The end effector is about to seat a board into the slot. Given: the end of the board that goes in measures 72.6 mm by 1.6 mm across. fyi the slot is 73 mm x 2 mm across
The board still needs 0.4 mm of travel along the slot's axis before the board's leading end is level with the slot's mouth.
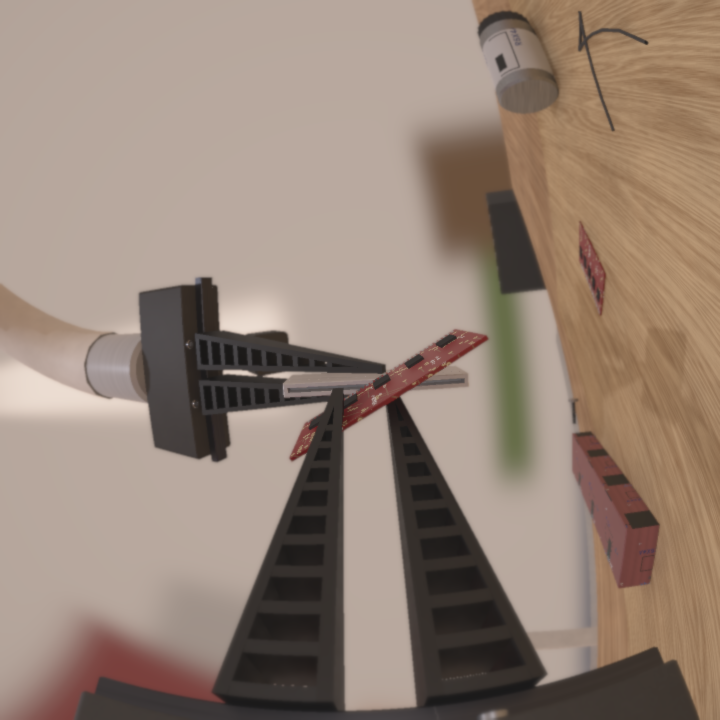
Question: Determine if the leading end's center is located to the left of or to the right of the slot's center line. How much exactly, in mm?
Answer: Right, 1.4 mm
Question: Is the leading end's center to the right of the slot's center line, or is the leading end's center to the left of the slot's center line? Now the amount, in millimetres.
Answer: Right, 1.4 mm
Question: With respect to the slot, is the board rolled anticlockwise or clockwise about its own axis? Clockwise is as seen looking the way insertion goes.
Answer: Anticlockwise
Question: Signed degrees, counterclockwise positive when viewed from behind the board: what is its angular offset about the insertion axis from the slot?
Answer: +29
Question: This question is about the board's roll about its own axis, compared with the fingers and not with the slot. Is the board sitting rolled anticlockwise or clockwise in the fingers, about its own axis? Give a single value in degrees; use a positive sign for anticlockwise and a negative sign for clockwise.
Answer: 29
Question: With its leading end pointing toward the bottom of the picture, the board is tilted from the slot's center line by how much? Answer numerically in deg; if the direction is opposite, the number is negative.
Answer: 0
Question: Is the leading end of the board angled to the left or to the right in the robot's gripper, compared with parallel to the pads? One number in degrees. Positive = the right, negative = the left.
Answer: 0
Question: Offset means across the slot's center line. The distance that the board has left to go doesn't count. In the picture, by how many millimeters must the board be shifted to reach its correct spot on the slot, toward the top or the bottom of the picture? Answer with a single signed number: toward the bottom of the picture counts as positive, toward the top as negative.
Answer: +3.3 mm
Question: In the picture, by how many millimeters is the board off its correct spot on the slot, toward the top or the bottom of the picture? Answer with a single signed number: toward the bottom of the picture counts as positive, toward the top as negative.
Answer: -3.3 mm
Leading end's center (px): (380, 378)
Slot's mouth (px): (376, 386)
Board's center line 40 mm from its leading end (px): (388, 399)
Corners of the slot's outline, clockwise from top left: (290, 388), (461, 378), (461, 383), (290, 392)
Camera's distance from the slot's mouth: 16.5 cm
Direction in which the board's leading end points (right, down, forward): [-0.01, -0.12, 0.99]
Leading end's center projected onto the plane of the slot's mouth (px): (380, 378)
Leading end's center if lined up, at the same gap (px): (376, 386)
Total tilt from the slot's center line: 0°
